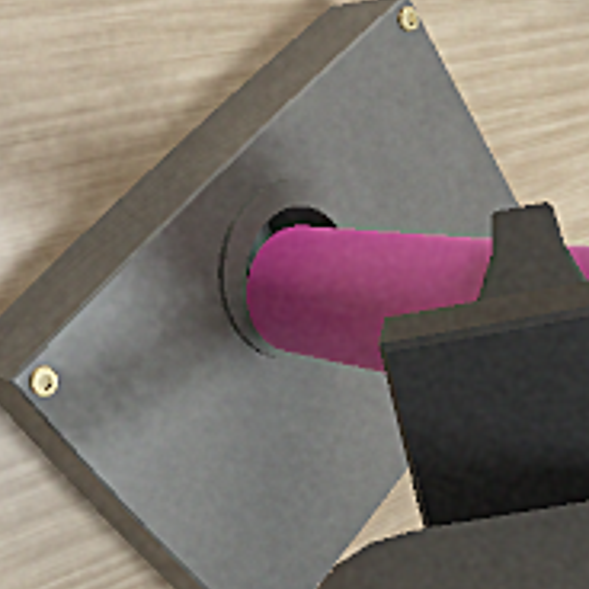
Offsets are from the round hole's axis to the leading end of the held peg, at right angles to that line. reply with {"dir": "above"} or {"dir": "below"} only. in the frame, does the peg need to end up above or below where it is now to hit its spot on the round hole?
{"dir": "above"}

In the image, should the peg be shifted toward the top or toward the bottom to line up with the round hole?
Toward the top
